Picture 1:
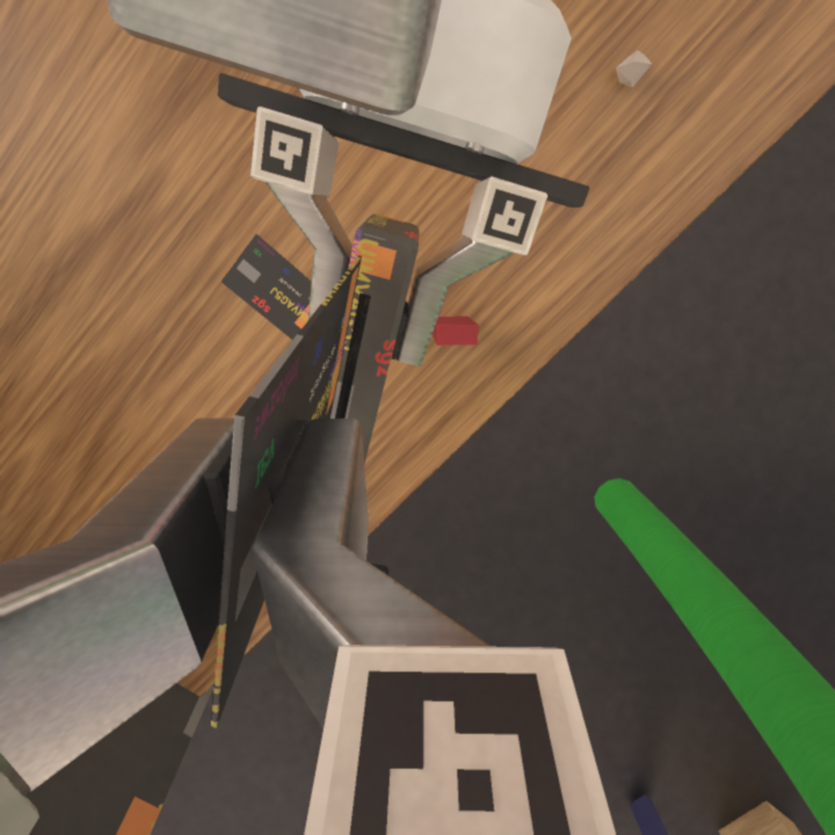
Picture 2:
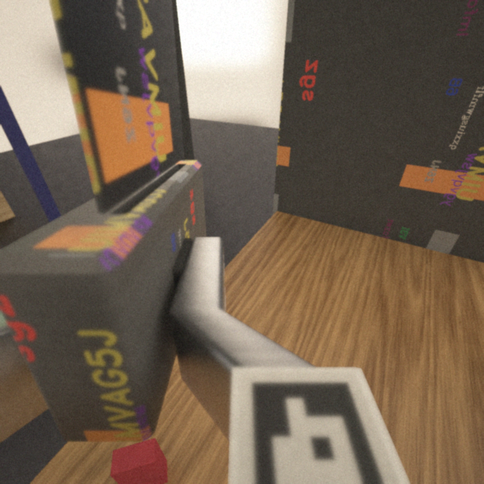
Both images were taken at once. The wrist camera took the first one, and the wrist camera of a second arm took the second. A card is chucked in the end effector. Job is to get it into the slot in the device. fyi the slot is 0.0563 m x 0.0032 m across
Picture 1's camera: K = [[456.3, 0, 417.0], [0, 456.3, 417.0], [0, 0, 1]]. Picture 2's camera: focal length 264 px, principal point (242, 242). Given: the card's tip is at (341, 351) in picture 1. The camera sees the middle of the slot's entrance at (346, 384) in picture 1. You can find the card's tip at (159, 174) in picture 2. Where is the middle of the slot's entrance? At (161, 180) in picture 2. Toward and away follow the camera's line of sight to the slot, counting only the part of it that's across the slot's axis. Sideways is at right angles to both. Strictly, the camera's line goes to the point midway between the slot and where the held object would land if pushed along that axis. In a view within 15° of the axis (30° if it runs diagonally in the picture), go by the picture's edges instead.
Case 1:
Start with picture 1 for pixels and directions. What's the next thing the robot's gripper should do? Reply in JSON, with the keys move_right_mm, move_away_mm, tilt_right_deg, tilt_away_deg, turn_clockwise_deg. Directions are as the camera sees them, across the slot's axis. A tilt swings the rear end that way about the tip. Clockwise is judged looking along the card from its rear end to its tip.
{"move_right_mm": 4.7, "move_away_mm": 10.9, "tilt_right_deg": 1, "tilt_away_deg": 0, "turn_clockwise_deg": 0}
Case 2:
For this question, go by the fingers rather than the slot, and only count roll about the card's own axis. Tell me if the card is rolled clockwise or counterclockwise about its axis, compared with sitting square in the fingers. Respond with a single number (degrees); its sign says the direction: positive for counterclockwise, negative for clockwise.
-15
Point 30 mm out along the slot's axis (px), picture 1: (329, 435)
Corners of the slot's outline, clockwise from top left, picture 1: (359, 292), (371, 295), (336, 459), (326, 457)
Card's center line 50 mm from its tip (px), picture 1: (298, 446)
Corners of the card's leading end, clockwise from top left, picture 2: (103, 211), (180, 158), (183, 158), (110, 211)
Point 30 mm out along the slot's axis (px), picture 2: (144, 45)
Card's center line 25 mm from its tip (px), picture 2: (142, 39)
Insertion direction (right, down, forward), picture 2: [0.00, 0.90, 0.43]
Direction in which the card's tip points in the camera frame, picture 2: [-0.01, 0.90, 0.43]
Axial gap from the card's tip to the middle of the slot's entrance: 4 mm
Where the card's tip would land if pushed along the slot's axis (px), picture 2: (161, 190)
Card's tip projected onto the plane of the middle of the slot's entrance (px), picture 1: (343, 347)
